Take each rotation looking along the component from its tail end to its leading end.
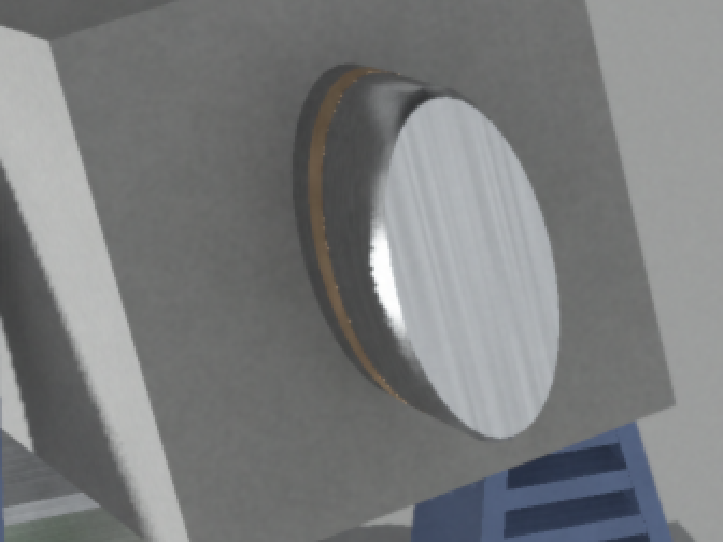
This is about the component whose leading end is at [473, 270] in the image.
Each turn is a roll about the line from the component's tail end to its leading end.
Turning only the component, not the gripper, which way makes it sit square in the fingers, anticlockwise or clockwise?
anticlockwise
